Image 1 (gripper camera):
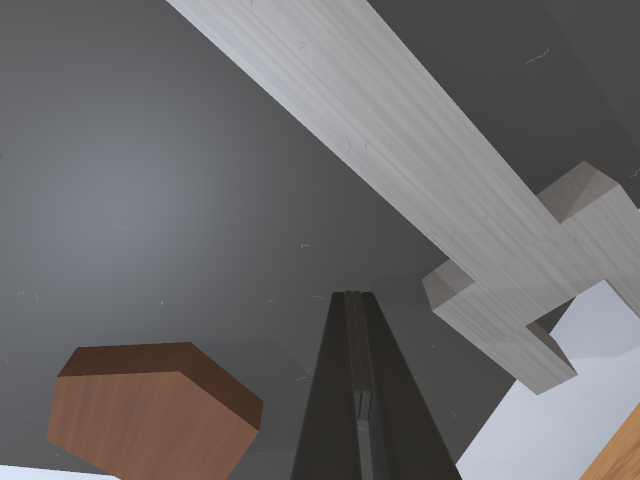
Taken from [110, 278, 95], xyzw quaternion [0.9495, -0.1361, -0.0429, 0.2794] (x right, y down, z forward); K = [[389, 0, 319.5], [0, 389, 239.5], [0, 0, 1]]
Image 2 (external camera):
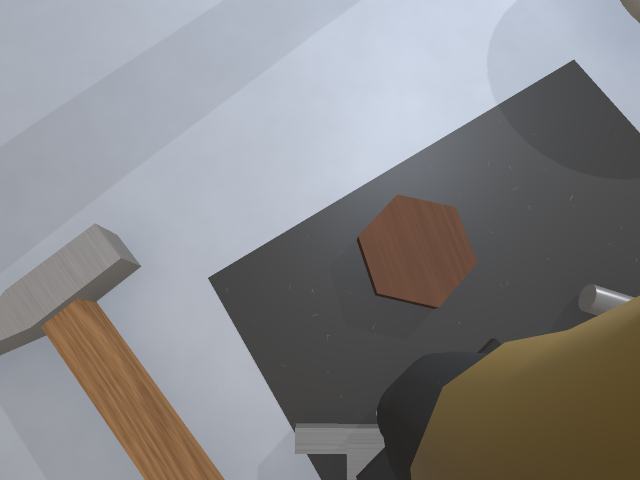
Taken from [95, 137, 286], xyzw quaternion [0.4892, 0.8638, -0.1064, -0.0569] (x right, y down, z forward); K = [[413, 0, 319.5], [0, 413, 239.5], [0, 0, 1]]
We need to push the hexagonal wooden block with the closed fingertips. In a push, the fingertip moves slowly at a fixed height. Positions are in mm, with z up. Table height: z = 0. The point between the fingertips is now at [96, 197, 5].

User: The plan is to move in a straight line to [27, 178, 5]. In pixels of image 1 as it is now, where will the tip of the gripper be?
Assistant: [177, 381]

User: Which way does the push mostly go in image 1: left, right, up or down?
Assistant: left

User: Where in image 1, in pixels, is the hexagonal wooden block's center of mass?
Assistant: [157, 420]

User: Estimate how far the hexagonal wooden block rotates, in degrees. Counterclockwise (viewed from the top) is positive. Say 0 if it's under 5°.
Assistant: 11

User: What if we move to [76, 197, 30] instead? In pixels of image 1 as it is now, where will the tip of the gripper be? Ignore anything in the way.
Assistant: [284, 384]

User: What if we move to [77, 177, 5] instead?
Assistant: [311, 358]

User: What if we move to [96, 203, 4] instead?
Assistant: [346, 286]
